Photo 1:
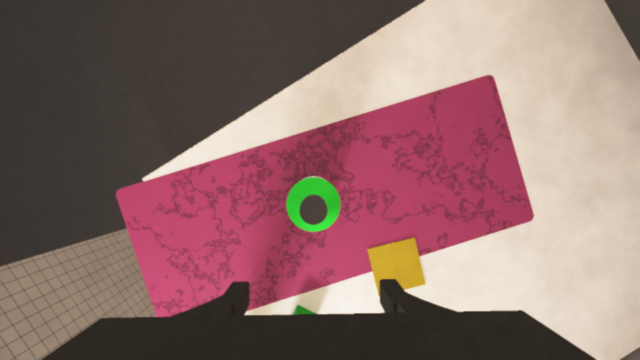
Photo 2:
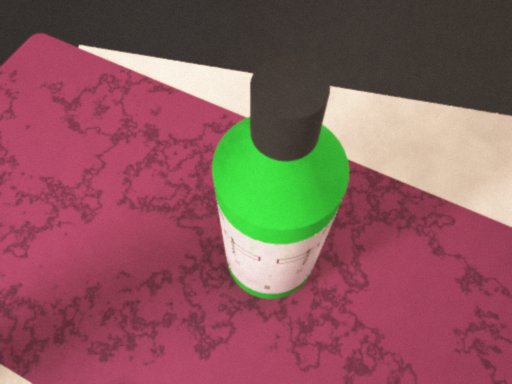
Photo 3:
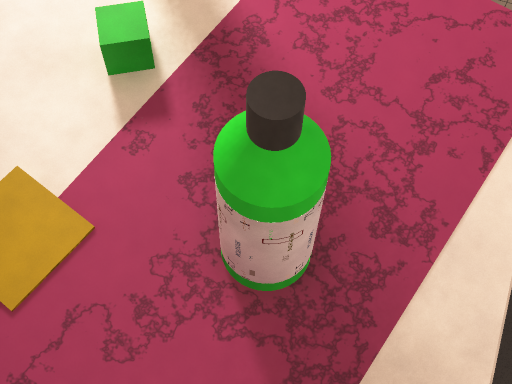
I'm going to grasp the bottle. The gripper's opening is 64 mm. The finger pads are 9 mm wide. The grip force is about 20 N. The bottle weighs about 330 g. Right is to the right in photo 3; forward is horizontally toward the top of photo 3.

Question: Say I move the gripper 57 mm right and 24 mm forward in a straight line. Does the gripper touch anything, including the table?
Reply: No
